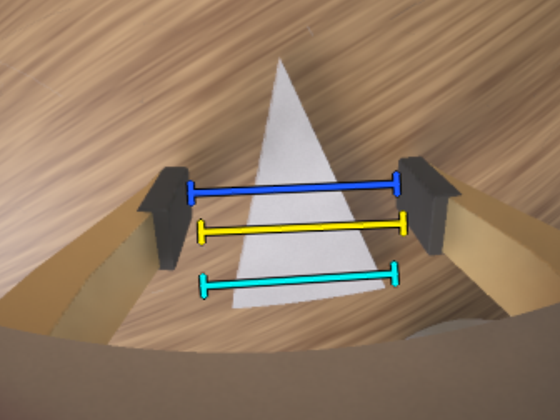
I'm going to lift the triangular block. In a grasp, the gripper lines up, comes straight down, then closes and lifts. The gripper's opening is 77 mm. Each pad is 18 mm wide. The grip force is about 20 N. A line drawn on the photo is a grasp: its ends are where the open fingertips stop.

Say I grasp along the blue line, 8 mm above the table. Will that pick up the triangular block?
Yes
